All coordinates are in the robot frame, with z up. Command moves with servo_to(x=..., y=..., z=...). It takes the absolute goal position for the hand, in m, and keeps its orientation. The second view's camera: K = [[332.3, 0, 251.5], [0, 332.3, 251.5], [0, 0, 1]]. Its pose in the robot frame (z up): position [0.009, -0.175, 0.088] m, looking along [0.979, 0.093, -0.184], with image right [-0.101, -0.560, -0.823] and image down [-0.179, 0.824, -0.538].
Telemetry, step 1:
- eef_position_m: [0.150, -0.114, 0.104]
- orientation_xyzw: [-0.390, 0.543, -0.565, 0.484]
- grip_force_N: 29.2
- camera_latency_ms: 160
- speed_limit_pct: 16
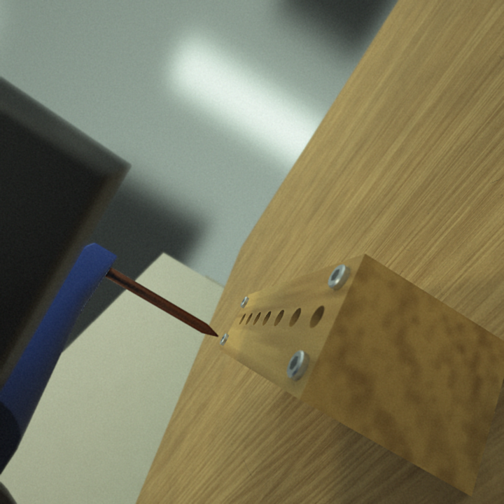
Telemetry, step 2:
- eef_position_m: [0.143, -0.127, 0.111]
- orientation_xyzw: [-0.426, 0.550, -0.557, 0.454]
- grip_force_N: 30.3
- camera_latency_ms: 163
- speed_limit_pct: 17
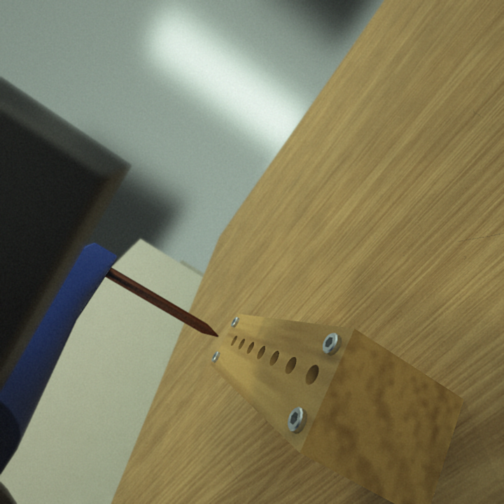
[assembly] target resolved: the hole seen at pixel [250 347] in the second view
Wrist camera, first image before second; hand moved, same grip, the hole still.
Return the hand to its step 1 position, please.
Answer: servo_to(x=0.150, y=-0.114, z=0.104)
